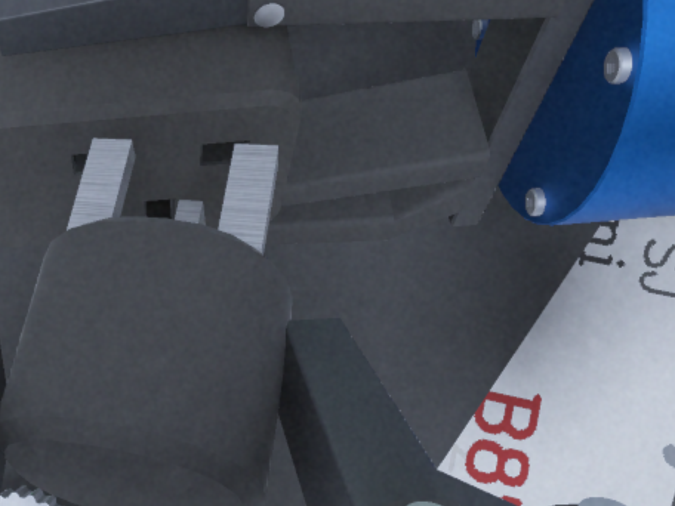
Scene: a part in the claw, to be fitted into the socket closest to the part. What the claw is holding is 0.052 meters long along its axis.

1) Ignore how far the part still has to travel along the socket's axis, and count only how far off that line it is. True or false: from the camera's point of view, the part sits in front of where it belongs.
True

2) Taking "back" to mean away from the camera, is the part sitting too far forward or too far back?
too far forward

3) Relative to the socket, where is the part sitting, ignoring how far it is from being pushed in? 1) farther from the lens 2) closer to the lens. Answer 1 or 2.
2

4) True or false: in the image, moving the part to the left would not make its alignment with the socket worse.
True

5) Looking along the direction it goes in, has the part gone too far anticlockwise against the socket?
Yes

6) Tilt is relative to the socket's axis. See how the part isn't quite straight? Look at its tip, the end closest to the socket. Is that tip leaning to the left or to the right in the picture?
Right
